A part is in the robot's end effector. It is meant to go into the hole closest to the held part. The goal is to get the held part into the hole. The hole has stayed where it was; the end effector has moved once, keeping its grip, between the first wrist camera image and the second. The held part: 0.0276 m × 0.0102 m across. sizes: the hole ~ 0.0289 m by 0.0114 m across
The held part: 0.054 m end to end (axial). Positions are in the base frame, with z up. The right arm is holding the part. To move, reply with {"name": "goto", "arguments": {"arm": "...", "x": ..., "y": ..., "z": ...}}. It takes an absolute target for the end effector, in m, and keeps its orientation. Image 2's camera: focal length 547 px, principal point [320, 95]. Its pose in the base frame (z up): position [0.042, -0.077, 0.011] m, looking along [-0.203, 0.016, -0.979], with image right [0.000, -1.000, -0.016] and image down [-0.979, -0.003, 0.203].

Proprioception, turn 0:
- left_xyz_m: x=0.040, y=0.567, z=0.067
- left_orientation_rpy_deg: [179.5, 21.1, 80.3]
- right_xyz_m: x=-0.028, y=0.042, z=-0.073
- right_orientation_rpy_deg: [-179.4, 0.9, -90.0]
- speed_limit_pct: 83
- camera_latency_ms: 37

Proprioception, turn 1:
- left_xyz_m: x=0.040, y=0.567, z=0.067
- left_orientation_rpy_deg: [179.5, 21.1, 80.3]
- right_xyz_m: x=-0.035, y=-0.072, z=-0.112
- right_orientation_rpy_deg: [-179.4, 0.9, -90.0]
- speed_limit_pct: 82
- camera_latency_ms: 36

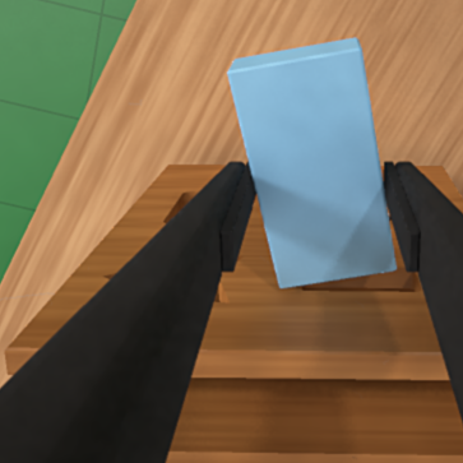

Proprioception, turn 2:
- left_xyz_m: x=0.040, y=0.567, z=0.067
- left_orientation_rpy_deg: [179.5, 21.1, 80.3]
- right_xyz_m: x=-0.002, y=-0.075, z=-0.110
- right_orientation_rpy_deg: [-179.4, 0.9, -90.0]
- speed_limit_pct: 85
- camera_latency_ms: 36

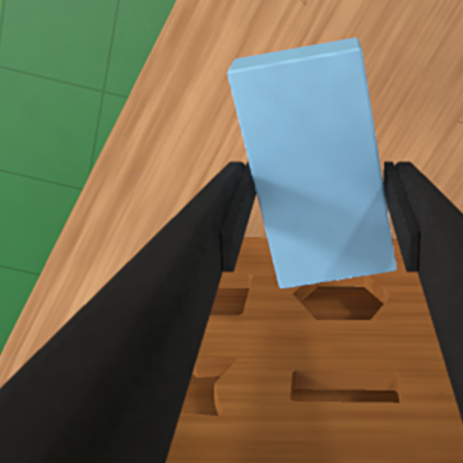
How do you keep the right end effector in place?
{"name": "goto", "arguments": {"arm": "right", "x": -0.002, "y": -0.075, "z": -0.110}}
